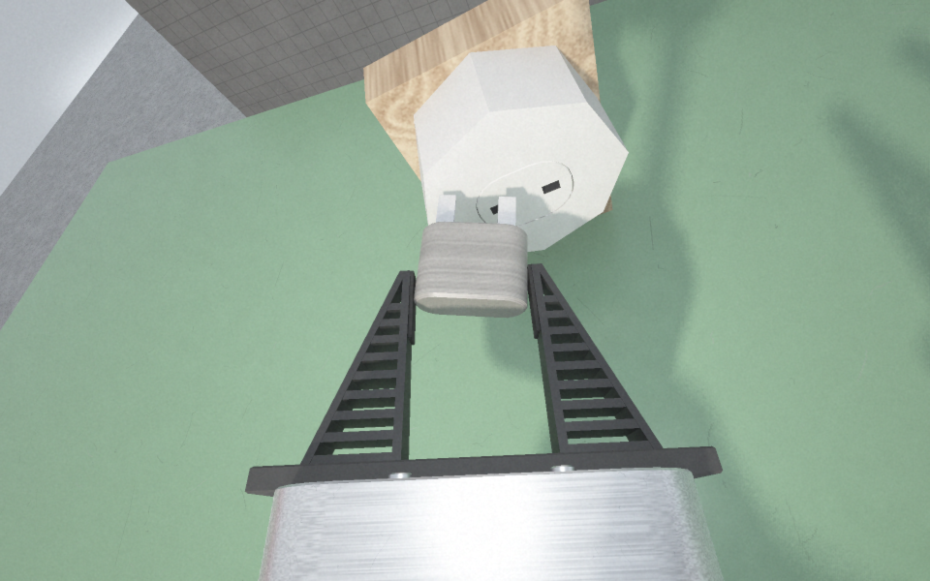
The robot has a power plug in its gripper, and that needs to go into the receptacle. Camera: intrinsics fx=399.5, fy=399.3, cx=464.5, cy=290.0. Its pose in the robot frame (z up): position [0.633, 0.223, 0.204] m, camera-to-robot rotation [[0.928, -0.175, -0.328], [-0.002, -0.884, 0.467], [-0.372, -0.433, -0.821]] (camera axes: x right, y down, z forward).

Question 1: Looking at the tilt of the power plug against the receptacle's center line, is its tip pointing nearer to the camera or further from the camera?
nearer

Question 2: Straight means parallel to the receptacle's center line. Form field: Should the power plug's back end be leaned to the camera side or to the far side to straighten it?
The back end should be leaned 3° to the camera side.

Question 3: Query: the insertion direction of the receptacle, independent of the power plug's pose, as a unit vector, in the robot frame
[-0.18, 0.98, 0.00]

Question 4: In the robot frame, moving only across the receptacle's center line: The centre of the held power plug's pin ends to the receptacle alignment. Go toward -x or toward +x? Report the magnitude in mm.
+x, 15.6 mm

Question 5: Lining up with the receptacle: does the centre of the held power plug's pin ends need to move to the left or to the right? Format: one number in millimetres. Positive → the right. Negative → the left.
+17.4

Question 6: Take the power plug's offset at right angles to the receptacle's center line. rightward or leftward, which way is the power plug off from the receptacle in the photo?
leftward

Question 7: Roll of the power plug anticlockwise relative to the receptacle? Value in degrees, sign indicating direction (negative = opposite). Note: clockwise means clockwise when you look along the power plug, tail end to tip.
-20

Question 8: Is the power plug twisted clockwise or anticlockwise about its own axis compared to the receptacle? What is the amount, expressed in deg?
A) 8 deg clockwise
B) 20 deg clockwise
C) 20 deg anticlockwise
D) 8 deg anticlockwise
B

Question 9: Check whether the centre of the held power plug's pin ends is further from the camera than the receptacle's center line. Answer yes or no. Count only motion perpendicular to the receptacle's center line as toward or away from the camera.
no

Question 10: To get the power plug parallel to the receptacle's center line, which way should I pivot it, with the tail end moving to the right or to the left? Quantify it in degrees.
right, 15 deg

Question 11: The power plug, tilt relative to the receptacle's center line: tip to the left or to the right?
right

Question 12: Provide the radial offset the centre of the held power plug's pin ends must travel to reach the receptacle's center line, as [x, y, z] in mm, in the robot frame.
[15.6, 2.8, -16.4]

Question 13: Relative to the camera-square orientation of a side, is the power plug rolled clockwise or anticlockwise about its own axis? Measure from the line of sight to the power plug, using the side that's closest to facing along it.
anticlockwise
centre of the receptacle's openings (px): [524, 197]
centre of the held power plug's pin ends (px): [477, 198]
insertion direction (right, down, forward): [-0.17, -0.84, 0.52]
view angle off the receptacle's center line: 49 deg
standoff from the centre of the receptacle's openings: 5.9 mm
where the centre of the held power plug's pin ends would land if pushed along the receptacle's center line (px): [474, 187]
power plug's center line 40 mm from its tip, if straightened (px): [500, 288]
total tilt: 15 deg
